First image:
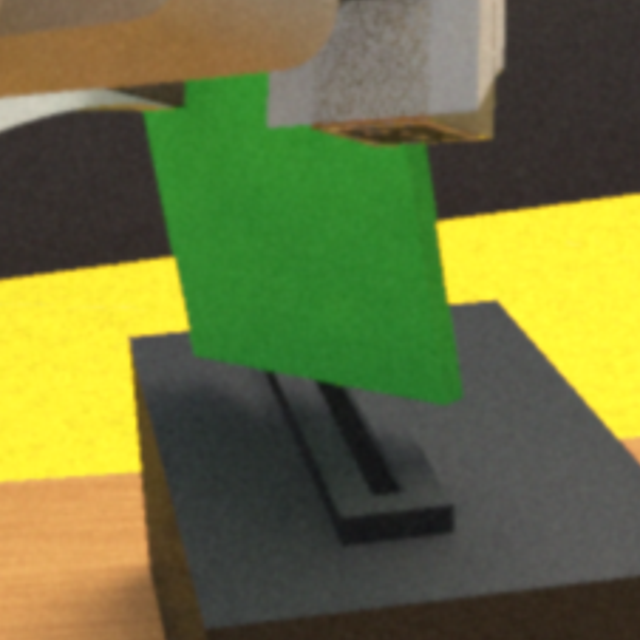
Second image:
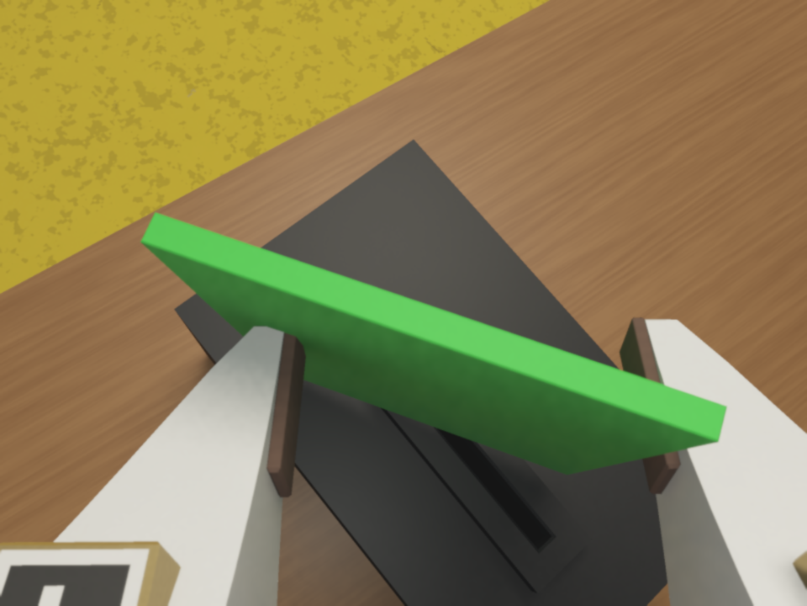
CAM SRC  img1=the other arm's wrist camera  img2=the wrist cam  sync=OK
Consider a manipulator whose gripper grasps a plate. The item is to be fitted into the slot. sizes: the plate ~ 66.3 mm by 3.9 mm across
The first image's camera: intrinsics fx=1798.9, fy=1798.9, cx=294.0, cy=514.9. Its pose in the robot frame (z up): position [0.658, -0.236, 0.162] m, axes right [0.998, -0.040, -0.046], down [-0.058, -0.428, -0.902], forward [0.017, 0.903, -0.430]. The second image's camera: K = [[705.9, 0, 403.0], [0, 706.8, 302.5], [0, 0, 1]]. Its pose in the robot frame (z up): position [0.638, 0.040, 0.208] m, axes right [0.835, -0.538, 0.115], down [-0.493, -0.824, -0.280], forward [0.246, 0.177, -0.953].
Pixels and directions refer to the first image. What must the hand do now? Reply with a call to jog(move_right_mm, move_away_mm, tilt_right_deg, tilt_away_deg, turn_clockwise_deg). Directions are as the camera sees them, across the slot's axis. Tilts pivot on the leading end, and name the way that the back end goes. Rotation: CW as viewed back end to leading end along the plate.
jog(4.3, -4.7, 8, -4, 30)

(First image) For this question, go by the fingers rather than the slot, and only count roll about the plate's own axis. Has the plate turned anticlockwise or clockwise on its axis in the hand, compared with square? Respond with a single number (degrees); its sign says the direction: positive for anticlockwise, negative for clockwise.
-20
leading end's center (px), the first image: (318, 375)
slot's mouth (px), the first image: (345, 411)
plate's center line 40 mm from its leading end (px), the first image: (275, 138)
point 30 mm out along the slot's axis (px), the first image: (339, 236)
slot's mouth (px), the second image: (447, 425)
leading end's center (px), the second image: (423, 413)
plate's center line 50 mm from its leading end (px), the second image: (422, 372)
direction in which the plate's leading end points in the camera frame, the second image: [0.03, 0.27, 0.96]
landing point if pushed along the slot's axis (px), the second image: (420, 416)
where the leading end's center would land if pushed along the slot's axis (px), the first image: (319, 402)
